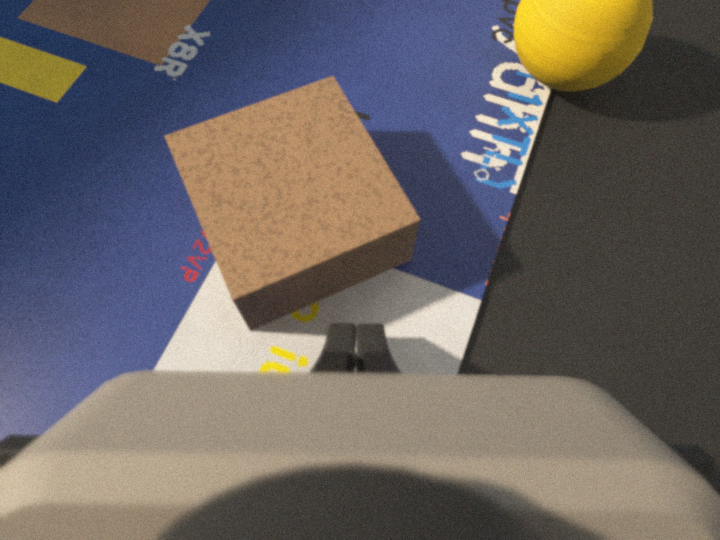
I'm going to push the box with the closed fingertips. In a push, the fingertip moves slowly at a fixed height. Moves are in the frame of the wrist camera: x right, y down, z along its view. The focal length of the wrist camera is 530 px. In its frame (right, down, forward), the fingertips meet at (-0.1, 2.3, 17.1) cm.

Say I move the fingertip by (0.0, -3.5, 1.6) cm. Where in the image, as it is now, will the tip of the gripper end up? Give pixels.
(356, 234)

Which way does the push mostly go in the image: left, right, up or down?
up

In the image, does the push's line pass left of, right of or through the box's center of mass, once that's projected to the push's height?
Right of it

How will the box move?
It slides, and turns counterclockwise by about 20° (seen from above).
